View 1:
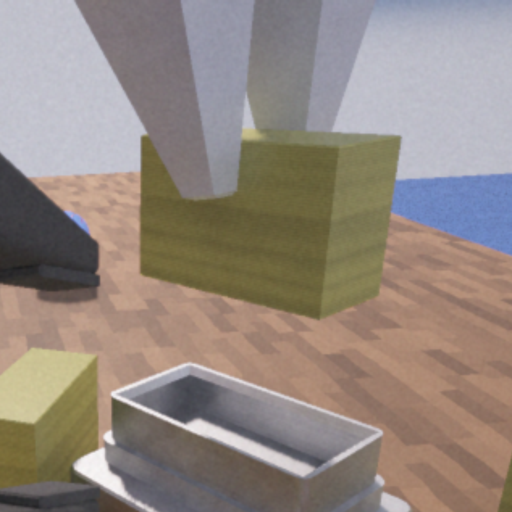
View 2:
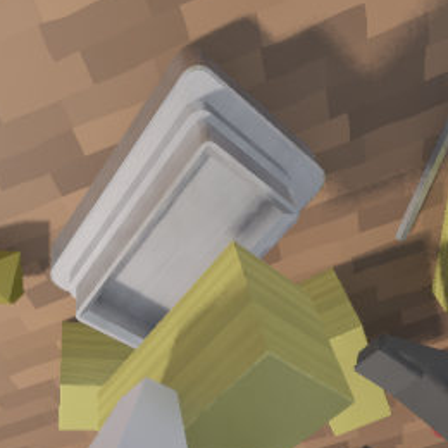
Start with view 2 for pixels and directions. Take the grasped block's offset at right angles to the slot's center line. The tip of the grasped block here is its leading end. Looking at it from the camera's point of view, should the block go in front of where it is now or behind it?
behind
